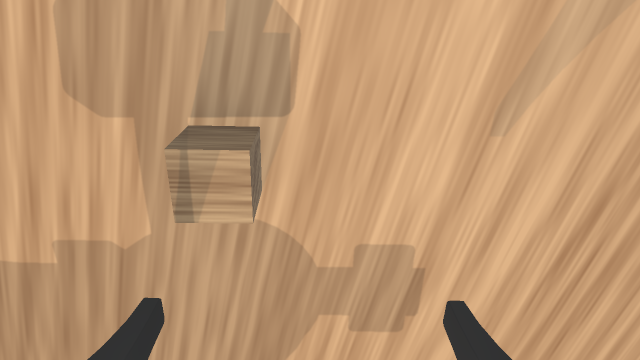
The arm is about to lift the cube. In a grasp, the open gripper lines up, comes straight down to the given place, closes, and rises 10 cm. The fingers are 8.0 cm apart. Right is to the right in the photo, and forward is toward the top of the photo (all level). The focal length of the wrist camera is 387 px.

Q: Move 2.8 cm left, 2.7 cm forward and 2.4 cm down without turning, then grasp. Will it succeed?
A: Yes

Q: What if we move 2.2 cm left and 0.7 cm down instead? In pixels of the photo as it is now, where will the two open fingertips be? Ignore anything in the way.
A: [97, 293] and [366, 296]

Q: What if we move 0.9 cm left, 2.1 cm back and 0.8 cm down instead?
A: [155, 342] and [402, 343]

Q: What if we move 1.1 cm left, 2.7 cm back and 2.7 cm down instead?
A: [171, 313] and [384, 315]
